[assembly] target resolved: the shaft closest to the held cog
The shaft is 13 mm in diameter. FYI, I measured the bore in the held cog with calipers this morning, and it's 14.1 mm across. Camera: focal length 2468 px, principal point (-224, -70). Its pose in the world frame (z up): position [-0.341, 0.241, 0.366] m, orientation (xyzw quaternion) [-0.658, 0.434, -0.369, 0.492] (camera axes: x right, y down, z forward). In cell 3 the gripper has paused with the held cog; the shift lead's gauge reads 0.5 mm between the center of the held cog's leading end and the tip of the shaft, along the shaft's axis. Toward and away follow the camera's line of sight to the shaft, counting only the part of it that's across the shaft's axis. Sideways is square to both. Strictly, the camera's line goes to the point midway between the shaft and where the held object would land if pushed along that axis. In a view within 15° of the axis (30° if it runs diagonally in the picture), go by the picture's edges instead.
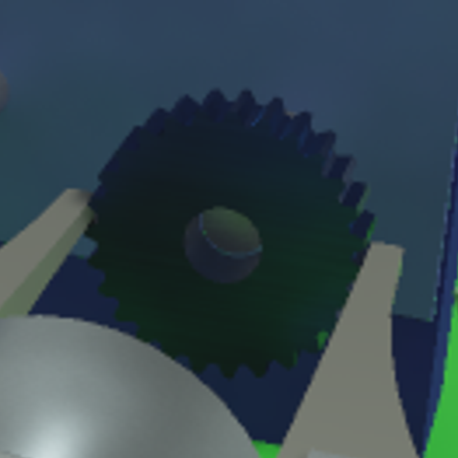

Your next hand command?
It's lined up and straight, so guide it straight on.
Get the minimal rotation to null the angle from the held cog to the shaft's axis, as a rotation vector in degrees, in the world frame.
[0, 0, 0]
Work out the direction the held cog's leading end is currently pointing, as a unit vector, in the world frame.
[1.00, 0.00, 0.00]
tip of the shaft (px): (235, 220)
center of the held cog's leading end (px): (236, 220)
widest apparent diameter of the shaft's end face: 71 px
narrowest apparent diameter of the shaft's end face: 64 px
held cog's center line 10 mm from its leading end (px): (226, 237)
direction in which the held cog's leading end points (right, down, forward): [0.35, -0.21, 0.91]
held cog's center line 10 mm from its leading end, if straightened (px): (226, 237)
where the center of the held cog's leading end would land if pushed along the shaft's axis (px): (237, 219)
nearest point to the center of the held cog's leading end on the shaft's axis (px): (235, 221)
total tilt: 0.1°
